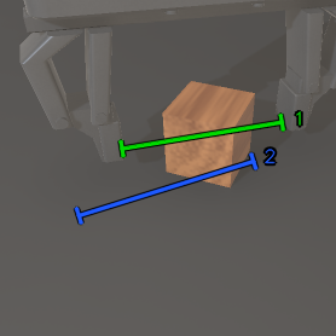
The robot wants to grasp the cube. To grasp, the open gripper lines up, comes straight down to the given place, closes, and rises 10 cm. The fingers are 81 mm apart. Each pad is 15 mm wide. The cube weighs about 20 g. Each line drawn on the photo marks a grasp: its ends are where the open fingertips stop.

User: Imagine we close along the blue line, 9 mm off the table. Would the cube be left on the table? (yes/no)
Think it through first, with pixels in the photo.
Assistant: Open fingertips: [78, 215] and [253, 161]
Way in: clear.
The fingers overlap it by 23 mm from their tips.
They only catch its edge, so the first finger pushes it aside.
Answer: yes
